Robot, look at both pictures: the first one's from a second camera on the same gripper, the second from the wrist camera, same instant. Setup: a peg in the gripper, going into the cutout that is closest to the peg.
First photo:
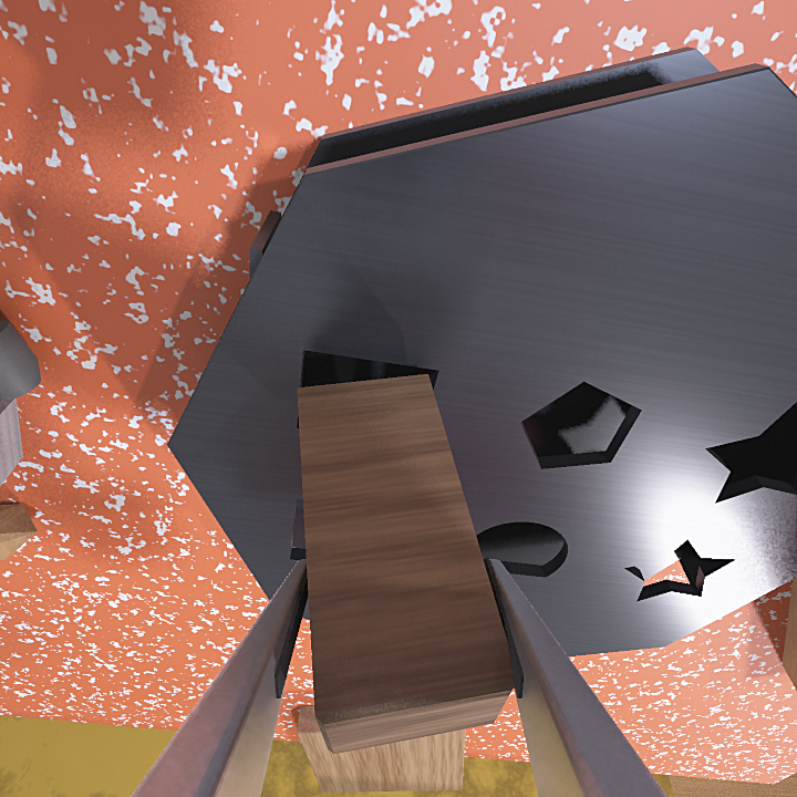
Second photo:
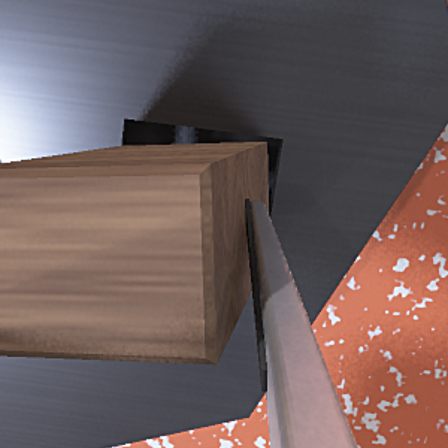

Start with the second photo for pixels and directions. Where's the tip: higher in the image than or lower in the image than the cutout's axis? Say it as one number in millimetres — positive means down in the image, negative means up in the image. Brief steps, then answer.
Tip at (194, 197), cutout at (195, 186)
Gap along the axis ≈ 5.8 mm
Pushed straight in, it lands at (194, 191)
Its miss has a component of 5.0 px down in the image
Scale that way ≈ 4.14 px/mm
Offset = 5.0 / 4.14 = 1.2 mm
So: 1.2

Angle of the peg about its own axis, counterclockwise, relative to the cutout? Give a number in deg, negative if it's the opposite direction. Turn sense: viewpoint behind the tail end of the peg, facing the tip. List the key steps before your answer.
Across its tip, its midline runs from (192, 148) to (195, 246)
Matched to the cutout, that would run from (201, 149) to (187, 245)
So it's rolled about 10° counterclockwise
So: 10

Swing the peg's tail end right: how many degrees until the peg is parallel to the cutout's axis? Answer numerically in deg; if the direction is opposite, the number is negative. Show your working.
Tip at (194, 197)
50 mm back along its center line: (135, 232)
If it were straight, that would be at (189, 276)
The difference has a component of 54.1 px left
At about 6.22 px/mm, that's 54.1 / 6.22 = 8.7 mm
Its tail end leans asin(8.7 / 50) = 10° that way, so its tip points right
So: 10

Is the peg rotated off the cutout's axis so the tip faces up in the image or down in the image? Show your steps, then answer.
Tip at (194, 197)
50 mm back along its center line: (135, 232)
If it were straight, that would be at (189, 276)
The difference has a component of 40.2 px up in the image
At about 5.92 px/mm, that's 40.2 / 5.92 = 6.8 mm
Its tail end leans asin(6.8 / 50) = 8° that way, so its tip points down in the image
So: down
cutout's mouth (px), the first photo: (364, 400)
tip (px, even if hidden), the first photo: (364, 410)
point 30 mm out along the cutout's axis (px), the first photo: (358, 477)
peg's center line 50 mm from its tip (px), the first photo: (393, 581)
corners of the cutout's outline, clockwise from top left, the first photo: (303, 349), (439, 370), (418, 444), (296, 427)
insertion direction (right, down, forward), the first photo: [0.00, -0.62, 0.78]
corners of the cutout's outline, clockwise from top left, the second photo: (124, 118), (283, 139), (264, 252), (111, 232)
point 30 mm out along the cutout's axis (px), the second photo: (193, 223)
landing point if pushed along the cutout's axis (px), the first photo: (365, 397)

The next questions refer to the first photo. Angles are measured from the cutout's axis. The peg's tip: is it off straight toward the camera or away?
Toward, by 7°.

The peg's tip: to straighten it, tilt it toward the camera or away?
Away, by 7°.

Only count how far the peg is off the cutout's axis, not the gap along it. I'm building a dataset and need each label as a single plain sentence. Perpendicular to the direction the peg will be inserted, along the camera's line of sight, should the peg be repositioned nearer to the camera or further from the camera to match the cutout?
It should be repositioned further from the camera.

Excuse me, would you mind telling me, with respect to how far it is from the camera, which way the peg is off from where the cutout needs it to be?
Too near the camera
